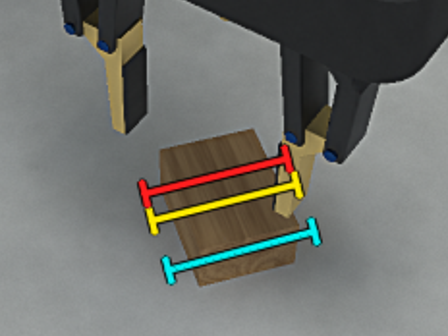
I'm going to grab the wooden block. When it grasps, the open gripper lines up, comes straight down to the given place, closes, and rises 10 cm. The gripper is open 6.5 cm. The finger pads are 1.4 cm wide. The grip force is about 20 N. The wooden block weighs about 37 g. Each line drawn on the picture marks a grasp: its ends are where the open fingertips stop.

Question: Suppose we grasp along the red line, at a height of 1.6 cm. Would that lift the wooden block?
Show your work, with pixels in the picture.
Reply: Open fingertips: (144, 193) and (287, 158)
Way in: clear.
The fingers overlap it by 1.0 cm from their tips.
Width at the pads: 4.2 cm
Once gripped, the pads press on it head-on.
Weight: about 37 g
Center of mass: (226, 206), 1.5 cm horizontally from the middle of where it's gripped
The pads can hold that.
Answer: Yes
